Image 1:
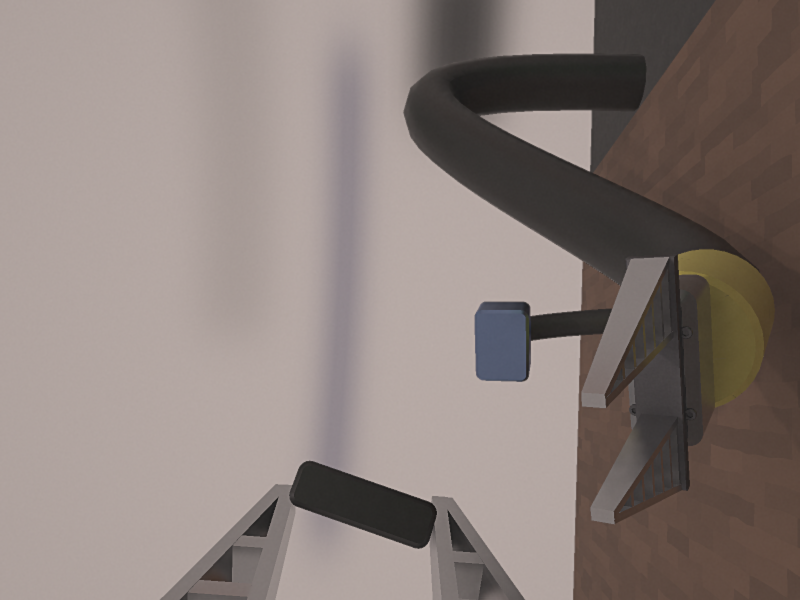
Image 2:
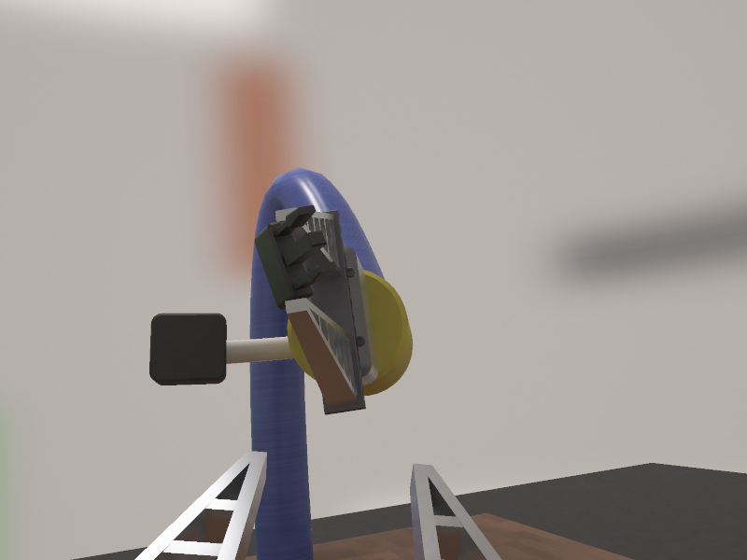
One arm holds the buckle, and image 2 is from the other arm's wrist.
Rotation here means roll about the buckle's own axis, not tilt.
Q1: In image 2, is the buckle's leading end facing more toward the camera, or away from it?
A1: toward
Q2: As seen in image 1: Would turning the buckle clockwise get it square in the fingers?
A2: no
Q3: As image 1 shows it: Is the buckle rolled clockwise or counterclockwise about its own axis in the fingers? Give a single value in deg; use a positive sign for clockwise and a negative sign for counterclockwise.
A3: 14
